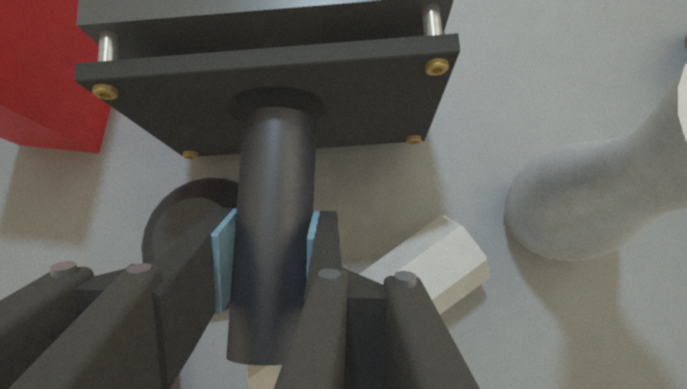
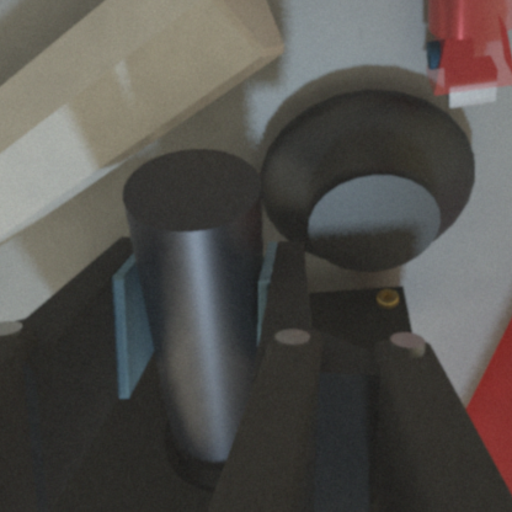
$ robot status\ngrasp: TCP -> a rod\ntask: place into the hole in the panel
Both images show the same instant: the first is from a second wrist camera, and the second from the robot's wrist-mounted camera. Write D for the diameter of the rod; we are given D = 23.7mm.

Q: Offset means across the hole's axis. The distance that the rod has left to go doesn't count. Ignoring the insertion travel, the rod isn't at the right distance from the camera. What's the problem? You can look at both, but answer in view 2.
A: It's too close to the camera.
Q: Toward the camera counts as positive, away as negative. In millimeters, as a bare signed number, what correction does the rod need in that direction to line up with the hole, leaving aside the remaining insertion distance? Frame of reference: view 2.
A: -1.2
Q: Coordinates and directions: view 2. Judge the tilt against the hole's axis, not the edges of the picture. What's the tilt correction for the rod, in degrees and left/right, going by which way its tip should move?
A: 5° right
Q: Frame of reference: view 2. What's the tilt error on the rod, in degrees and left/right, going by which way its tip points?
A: 5° left
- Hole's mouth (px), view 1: [277, 109]
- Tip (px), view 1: [280, 120]
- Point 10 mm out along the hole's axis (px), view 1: [277, 138]
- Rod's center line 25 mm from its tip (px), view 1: [276, 196]
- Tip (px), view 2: [221, 424]
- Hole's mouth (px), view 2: [229, 428]
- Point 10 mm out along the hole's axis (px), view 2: [223, 406]
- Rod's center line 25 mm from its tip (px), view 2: [213, 361]
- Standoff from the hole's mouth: 4.7 mm
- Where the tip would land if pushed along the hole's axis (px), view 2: [224, 434]
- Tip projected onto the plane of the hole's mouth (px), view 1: [280, 107]
